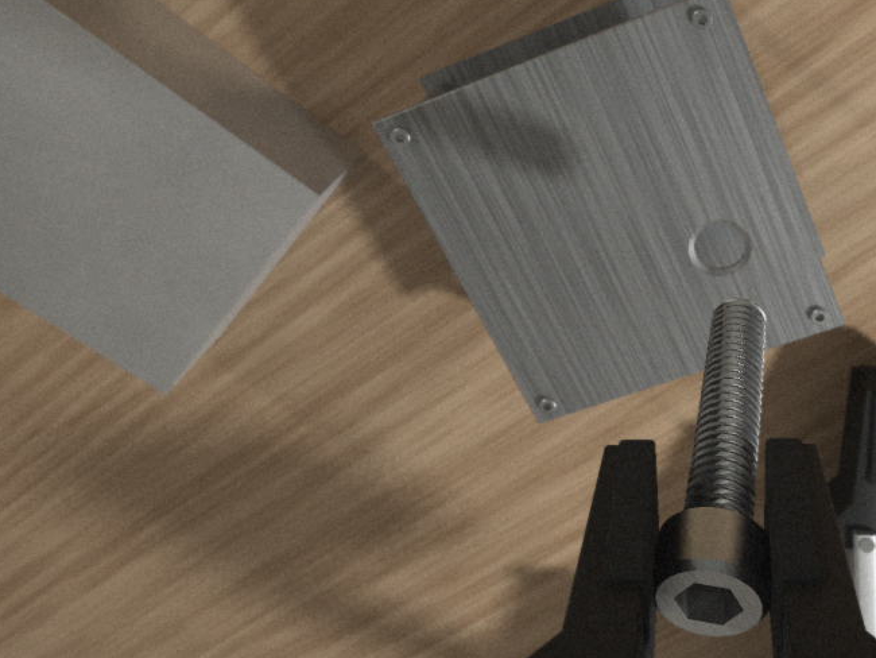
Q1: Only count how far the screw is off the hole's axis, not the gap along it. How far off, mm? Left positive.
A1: -3.5 mm
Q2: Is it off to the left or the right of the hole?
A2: right
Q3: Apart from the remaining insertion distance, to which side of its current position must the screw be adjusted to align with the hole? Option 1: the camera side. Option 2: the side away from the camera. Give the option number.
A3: 2
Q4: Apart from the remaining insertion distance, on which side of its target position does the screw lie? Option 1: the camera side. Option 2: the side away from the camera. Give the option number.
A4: 1
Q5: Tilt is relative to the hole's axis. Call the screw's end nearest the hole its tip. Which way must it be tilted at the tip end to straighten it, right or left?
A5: left
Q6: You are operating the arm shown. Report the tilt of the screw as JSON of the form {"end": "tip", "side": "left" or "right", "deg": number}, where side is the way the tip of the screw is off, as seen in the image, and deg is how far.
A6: {"end": "tip", "side": "right", "deg": 7}
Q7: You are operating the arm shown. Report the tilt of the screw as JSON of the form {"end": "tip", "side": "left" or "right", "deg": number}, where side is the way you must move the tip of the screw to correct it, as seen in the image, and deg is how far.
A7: {"end": "tip", "side": "left", "deg": 7}
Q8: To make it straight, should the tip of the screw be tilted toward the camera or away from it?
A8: The tip should be tilted 9° away from the camera.
